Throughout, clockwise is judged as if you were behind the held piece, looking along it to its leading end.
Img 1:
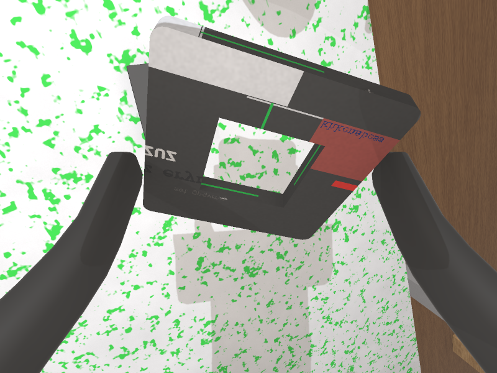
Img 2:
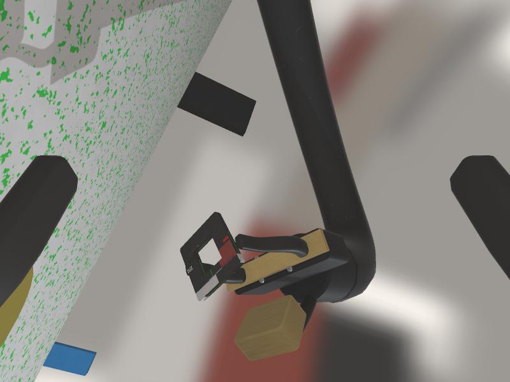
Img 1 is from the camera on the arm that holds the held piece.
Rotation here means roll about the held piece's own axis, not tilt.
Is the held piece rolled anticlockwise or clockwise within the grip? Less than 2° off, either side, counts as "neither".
clockwise
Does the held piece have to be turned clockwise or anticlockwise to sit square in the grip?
anticlockwise
